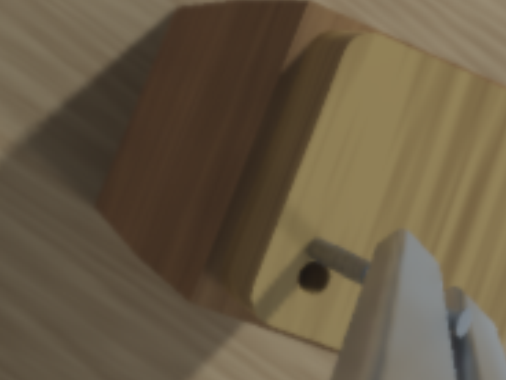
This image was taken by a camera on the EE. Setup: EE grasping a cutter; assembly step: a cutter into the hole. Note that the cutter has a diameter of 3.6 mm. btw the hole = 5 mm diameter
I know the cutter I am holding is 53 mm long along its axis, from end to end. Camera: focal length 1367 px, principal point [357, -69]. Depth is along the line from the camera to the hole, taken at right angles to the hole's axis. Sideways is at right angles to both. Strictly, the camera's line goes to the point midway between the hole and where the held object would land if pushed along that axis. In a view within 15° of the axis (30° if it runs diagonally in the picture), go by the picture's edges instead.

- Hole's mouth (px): [314, 278]
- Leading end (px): [317, 249]
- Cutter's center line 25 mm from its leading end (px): [376, 278]
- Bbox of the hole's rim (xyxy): [298, 261, 329, 294]
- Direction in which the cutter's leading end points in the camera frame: [-0.35, 0.05, 0.93]
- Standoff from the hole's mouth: 0 mm
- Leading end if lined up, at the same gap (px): [314, 278]
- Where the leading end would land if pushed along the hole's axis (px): [316, 248]
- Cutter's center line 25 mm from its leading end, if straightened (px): [377, 280]
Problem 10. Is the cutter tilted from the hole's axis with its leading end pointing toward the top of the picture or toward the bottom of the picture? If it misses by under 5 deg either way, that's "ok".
ok
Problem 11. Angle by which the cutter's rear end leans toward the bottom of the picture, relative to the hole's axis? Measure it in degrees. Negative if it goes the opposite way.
0
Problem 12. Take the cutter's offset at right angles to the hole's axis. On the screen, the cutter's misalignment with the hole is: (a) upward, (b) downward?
(a) upward
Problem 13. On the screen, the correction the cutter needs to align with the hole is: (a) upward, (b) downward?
(b) downward
